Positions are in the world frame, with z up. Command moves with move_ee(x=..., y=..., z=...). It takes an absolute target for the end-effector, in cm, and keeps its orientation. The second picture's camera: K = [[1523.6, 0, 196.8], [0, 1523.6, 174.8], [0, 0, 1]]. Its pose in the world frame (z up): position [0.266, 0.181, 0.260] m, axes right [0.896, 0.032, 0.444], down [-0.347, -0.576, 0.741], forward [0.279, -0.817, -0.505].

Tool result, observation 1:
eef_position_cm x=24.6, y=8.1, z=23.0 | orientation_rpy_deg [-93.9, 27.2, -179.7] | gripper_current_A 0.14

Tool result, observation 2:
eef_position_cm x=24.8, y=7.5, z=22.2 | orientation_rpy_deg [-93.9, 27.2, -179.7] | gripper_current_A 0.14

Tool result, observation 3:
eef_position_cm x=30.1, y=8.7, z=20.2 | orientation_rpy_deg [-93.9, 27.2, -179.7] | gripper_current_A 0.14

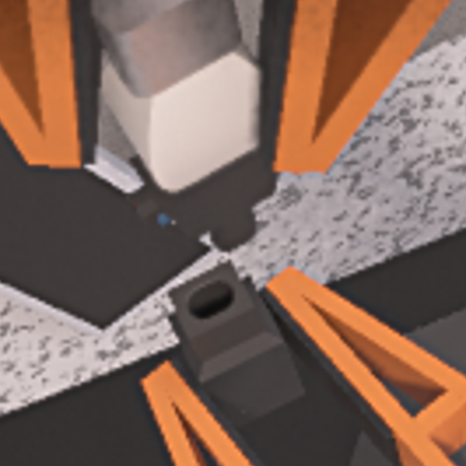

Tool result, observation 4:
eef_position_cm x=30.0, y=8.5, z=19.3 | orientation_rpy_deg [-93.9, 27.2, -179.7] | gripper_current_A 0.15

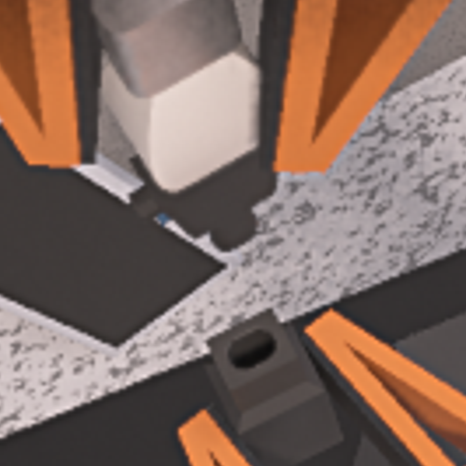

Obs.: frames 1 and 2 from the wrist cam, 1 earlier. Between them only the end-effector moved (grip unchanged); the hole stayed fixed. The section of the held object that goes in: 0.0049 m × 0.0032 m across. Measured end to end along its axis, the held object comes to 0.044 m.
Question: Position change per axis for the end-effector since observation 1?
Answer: x=5.4, y=0.4, z=-3.7
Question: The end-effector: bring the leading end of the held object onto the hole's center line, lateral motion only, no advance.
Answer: move_ee(x=29.7, y=8.4, z=19.4)
